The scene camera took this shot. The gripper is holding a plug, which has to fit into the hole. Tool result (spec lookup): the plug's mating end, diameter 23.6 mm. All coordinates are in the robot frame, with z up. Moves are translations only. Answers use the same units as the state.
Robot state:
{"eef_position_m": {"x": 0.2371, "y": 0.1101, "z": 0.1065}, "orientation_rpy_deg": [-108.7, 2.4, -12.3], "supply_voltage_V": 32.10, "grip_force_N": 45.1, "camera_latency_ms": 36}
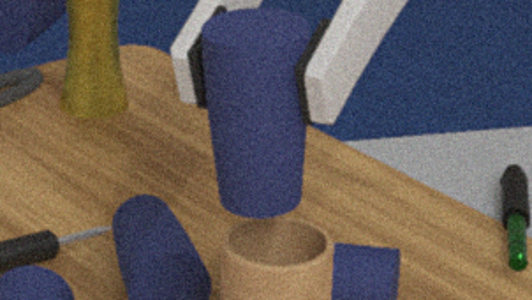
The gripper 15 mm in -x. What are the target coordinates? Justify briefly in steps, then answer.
Now at {"x": 0.2371, "y": 0.1101, "z": 0.1065}
Move by {"x": -0.0150, "y": 0.0000, "z": 0.0000}
x: 0.2371 - 0.0150 = 0.2221
y: 0.1101 + 0.0000 = 0.1101
z: 0.1065 + 0.0000 = 0.1065
=> {"x": 0.2221, "y": 0.1101, "z": 0.1065}
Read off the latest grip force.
45.1 N
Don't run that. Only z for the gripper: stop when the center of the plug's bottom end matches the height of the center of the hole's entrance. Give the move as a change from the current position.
{"x": 0.0000, "y": 0.0000, "z": -0.0121}
